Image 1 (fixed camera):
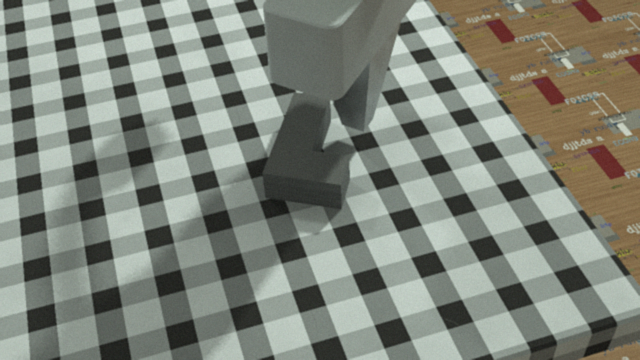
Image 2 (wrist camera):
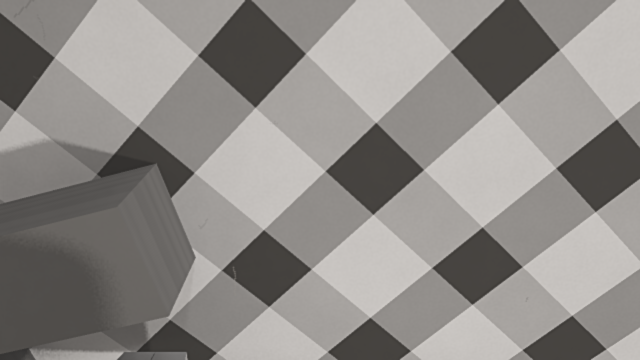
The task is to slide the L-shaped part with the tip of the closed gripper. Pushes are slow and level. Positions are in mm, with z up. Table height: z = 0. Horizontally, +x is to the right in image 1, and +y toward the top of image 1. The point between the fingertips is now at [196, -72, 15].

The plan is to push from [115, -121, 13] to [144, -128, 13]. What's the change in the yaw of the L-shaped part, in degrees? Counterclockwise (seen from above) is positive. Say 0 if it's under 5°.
23
